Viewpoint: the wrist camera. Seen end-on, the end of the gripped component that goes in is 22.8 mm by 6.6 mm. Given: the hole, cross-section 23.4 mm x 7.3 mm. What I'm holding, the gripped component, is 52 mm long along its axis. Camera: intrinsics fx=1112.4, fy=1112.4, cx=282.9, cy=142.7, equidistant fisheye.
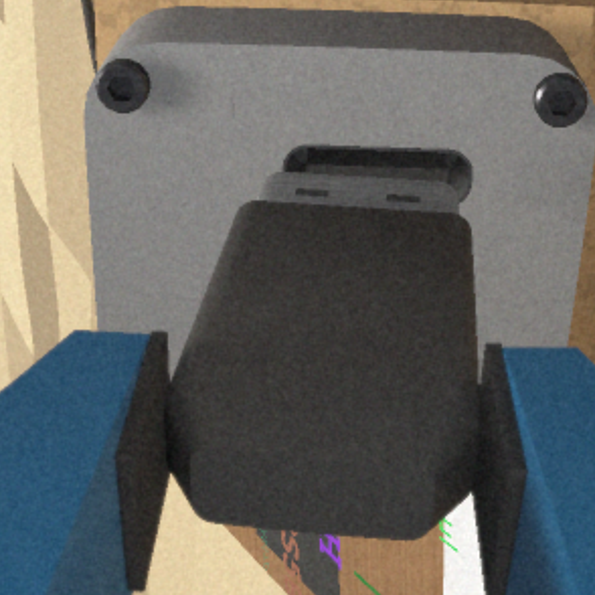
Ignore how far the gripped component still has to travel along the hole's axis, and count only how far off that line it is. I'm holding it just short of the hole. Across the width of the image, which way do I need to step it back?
To the right.
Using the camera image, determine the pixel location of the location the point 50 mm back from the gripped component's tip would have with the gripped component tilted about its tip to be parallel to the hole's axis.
(363, 480)
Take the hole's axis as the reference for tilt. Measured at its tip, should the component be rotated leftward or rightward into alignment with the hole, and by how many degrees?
Leftward, 4°
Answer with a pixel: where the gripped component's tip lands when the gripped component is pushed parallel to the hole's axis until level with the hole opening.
(358, 155)
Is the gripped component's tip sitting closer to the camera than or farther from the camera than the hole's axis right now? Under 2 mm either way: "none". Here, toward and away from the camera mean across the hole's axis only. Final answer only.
closer
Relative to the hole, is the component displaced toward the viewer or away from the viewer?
Toward the viewer
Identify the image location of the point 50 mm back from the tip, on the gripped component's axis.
(314, 476)
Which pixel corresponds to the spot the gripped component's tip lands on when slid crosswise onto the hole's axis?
(380, 224)
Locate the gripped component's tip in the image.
(359, 201)
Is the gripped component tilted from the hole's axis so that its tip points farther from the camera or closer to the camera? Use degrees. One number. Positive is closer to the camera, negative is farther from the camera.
-1
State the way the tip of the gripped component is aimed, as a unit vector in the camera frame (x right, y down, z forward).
[0.13, -0.37, 0.92]
